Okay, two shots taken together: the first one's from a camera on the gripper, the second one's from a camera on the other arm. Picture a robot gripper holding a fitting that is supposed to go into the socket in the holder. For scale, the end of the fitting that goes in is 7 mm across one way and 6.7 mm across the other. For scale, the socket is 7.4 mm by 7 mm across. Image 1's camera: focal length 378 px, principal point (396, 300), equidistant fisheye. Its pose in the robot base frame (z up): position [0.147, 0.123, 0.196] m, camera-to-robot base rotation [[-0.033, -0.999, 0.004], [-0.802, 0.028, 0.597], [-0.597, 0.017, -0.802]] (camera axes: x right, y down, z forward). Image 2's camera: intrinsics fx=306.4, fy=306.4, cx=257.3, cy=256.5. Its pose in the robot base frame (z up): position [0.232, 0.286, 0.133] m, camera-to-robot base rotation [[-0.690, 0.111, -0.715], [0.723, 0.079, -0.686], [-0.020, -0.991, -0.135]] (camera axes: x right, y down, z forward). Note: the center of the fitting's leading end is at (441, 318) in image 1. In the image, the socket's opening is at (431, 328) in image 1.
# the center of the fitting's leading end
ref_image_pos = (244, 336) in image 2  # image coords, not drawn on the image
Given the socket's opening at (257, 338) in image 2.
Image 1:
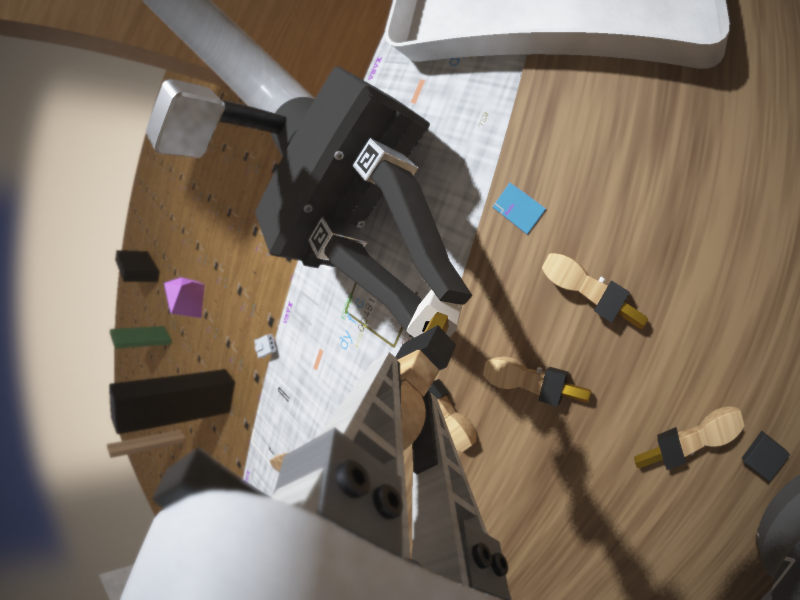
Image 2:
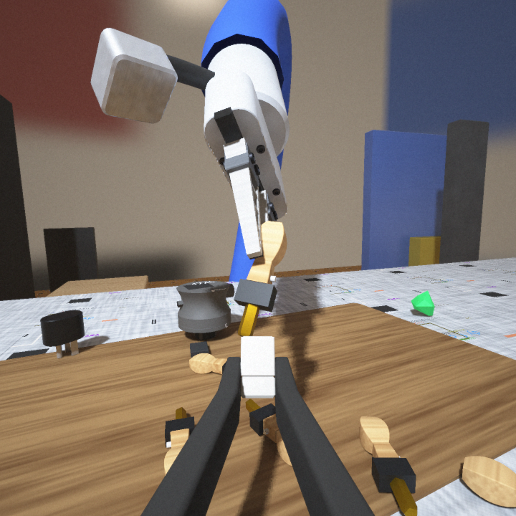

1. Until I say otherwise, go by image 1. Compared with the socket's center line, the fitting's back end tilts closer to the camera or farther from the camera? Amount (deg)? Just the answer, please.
Farther, 14.3°

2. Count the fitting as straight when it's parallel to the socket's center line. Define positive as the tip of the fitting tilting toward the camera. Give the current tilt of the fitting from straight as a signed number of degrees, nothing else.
14.3

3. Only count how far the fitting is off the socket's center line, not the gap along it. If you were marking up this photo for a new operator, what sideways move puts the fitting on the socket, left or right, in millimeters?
Left, 2.1 mm

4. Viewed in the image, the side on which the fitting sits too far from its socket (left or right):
Right

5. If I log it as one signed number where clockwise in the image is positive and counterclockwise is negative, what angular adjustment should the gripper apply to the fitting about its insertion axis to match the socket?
-13.9°

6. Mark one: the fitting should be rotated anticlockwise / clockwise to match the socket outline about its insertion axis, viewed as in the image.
anticlockwise

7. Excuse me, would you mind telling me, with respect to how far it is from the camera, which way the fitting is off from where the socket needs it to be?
Too near the camera

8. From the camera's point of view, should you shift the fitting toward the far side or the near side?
The far side
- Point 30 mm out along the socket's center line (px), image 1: (415, 373)
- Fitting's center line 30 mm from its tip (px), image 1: (412, 376)
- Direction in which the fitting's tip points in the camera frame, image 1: [0.38, -0.55, 0.75]
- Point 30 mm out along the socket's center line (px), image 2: (257, 275)
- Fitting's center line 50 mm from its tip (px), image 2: (271, 239)
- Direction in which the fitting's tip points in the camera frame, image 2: [-0.26, 0.90, -0.36]
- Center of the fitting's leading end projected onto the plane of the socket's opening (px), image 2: (244, 338)
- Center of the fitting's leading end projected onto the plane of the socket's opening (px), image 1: (441, 317)

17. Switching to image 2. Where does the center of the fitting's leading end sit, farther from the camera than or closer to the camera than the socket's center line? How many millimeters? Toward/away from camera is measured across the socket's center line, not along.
Farther, 0.2 mm
